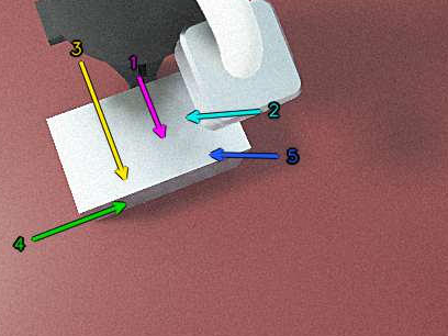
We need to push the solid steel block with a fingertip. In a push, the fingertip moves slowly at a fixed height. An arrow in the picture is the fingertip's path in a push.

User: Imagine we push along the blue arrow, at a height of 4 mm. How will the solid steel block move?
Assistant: It slides along with almost no turn.
